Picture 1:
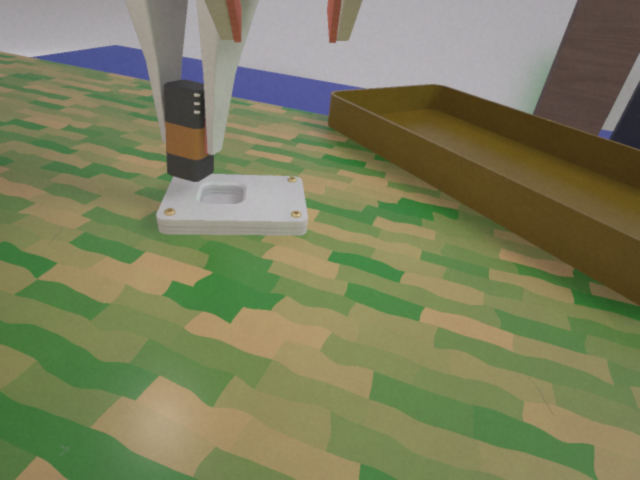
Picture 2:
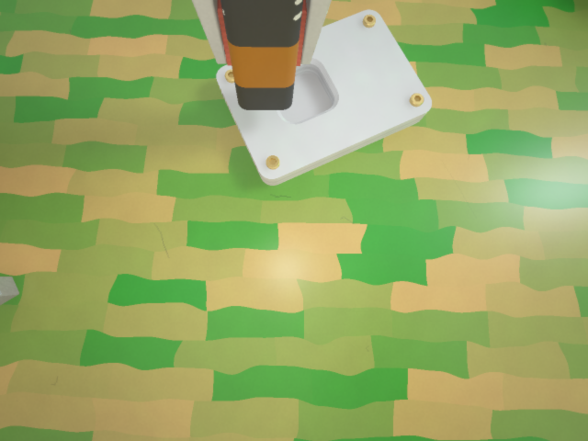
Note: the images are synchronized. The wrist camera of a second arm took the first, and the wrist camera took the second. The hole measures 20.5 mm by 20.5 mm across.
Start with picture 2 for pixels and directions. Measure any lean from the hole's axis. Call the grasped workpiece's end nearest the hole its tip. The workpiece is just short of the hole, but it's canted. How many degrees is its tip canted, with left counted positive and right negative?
+3°
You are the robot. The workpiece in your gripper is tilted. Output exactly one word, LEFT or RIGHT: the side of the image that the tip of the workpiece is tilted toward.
LEFT
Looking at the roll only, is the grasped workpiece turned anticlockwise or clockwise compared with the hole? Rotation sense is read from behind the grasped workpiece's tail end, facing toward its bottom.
Clockwise
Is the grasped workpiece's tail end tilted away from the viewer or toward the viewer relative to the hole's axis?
Away
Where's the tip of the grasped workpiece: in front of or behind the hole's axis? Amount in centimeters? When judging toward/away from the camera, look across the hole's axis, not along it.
In front, 0.61 cm
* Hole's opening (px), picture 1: (222, 192)
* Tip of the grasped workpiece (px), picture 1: (191, 173)
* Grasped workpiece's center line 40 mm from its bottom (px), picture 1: (190, 85)
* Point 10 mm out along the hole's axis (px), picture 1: (221, 173)
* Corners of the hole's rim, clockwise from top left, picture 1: (203, 182), (244, 183), (242, 202), (197, 201)
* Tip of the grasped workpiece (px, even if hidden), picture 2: (264, 89)
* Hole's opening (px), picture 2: (301, 90)
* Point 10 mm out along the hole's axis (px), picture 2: (303, 71)
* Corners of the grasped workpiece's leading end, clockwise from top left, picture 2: (240, 69), (287, 69), (289, 109), (241, 109)
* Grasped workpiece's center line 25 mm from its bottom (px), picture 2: (262, 17)
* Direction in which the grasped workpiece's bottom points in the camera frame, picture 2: [-0.06, 0.28, 0.96]
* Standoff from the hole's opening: 0.98 cm
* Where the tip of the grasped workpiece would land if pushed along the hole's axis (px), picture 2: (267, 105)
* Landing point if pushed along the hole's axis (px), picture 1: (193, 192)
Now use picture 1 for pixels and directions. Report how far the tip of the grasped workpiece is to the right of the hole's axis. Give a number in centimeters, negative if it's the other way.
-1.38
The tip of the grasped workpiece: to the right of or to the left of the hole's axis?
Left
